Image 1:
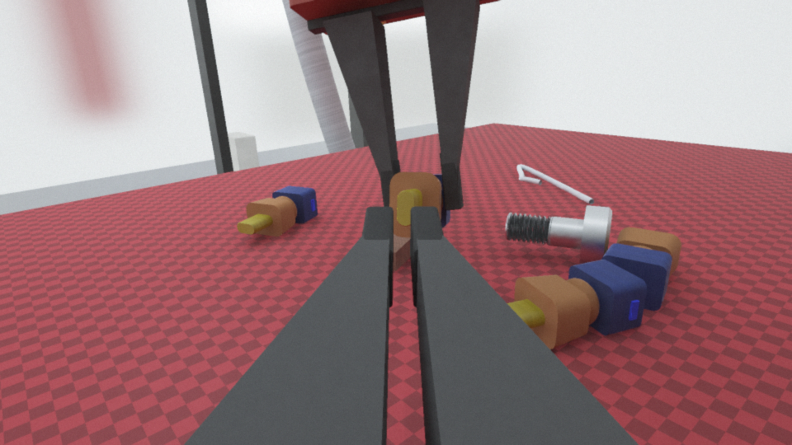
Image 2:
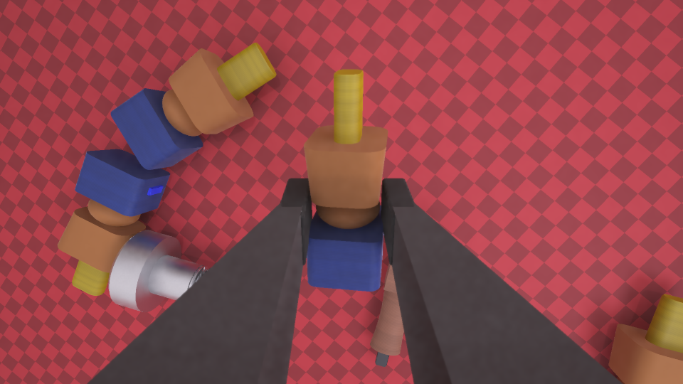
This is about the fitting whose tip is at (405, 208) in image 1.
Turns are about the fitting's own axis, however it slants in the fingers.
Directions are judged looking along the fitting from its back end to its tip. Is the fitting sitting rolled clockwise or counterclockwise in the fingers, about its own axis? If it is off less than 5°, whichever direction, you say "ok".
counterclockwise
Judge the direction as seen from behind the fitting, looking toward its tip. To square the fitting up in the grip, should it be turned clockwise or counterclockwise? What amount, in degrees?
8° clockwise
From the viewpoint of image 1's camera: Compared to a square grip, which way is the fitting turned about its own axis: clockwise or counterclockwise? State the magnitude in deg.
8° clockwise
